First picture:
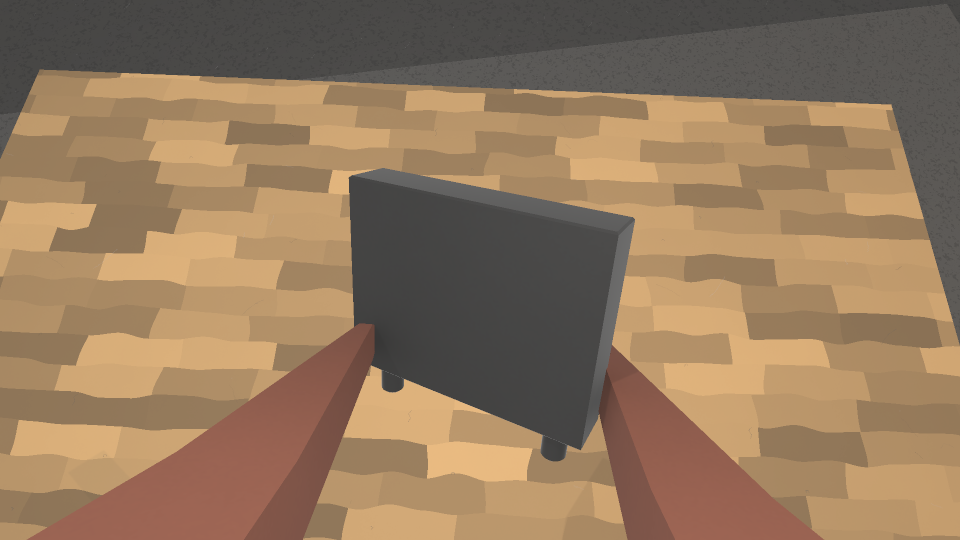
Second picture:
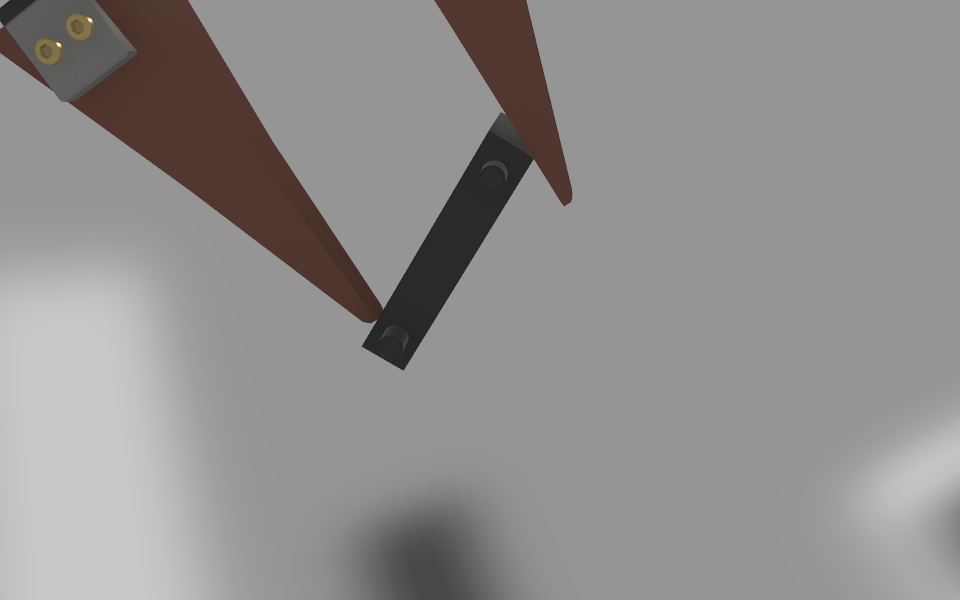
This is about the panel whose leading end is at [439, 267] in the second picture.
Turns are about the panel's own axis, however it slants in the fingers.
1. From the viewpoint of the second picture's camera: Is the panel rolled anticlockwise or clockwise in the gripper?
anticlockwise
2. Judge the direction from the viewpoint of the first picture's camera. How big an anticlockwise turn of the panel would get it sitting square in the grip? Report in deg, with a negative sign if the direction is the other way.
27
